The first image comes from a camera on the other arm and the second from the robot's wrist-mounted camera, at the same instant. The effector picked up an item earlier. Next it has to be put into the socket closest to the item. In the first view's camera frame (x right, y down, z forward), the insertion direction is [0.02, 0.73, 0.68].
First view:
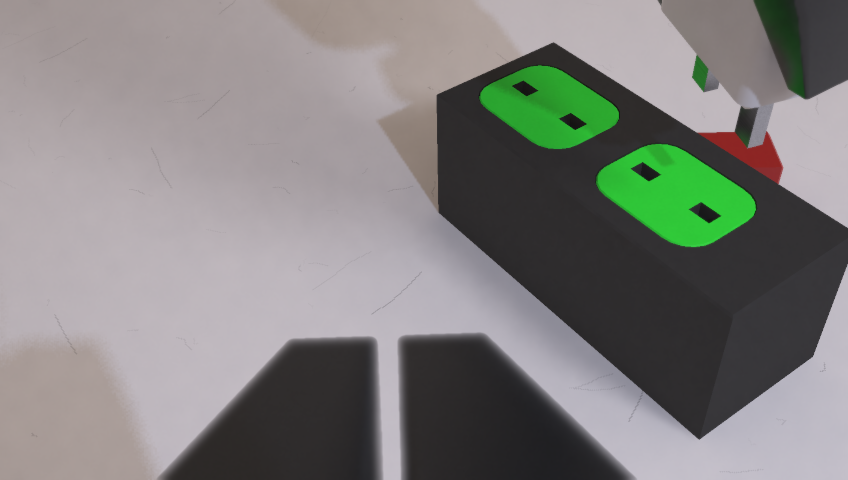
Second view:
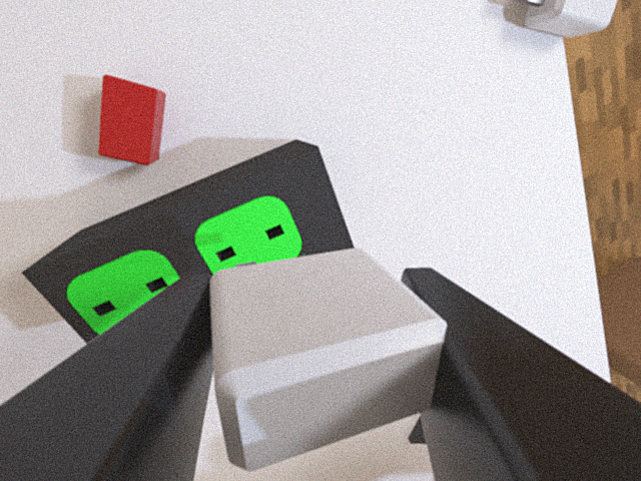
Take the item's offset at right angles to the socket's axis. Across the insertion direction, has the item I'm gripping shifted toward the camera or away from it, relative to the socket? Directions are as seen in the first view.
It has shifted toward the camera.

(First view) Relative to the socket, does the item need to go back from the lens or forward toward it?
Back from the lens, 4 mm.

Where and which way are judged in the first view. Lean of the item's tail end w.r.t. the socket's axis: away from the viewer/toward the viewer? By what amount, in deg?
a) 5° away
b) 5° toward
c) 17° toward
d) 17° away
b

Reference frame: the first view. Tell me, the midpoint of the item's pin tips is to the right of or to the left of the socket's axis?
right

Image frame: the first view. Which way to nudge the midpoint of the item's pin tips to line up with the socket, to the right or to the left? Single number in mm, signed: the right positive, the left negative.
-8

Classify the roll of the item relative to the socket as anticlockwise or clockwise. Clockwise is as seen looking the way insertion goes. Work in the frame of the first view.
clockwise
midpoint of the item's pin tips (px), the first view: (725,111)
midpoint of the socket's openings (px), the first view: (674,191)
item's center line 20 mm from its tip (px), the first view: (741,46)
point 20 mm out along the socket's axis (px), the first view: (686,133)
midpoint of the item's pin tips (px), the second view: (280,262)
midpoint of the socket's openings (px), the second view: (250,243)
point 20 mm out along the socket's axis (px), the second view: (253,262)
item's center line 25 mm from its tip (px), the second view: (300,304)
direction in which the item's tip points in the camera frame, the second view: [-0.32, -0.38, 0.87]
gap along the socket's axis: 32 mm
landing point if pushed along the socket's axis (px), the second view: (270,231)
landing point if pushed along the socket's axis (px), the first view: (704,207)

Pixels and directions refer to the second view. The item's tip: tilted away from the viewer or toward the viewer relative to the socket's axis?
toward
